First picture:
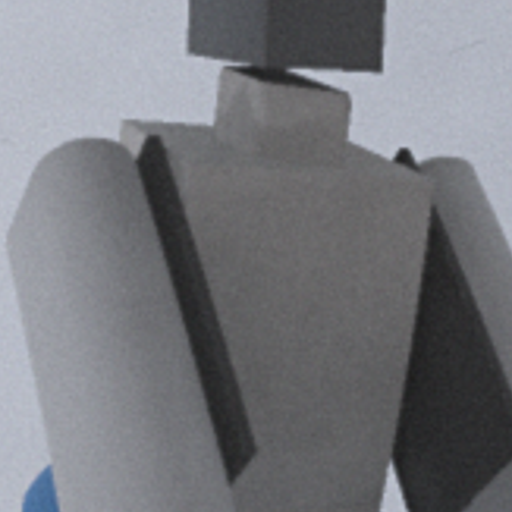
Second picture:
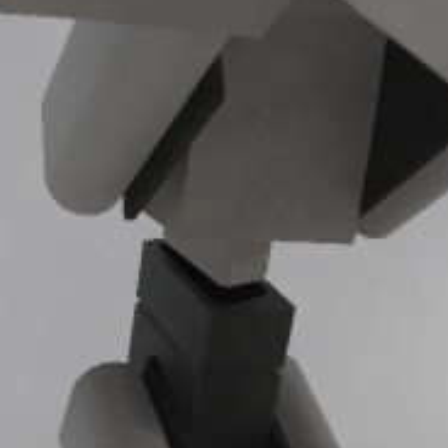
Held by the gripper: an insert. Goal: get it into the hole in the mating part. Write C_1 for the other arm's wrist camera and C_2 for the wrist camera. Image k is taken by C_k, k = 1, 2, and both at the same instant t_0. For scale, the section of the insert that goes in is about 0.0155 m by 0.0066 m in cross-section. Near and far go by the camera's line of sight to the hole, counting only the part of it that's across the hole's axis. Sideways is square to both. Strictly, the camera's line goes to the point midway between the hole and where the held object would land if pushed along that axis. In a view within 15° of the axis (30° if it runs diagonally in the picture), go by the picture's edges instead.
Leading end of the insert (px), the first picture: (278, 77)
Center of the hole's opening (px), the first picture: (279, 63)
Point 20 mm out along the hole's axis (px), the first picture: (260, 319)
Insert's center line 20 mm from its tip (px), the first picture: (246, 328)
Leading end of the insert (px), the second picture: (217, 262)
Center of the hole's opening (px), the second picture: (216, 272)
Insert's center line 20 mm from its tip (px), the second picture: (242, 70)
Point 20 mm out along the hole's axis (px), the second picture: (242, 83)
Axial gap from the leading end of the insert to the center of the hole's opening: 1.1 mm
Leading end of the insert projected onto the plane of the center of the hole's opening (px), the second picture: (216, 272)
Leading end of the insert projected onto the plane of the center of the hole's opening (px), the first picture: (279, 63)
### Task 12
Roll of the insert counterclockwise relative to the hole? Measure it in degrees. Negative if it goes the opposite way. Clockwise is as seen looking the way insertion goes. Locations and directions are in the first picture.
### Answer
0
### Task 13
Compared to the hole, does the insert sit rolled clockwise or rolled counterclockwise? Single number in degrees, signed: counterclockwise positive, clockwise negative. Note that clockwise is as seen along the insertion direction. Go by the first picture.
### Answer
0
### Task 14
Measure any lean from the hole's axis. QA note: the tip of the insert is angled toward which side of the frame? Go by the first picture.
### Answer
Right
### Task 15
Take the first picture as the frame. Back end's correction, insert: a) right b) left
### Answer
a
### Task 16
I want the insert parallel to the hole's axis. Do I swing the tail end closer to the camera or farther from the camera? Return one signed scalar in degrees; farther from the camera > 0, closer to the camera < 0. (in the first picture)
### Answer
-3
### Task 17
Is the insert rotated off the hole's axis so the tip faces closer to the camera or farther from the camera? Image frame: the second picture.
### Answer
Closer
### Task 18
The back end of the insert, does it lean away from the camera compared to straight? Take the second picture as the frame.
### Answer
Yes
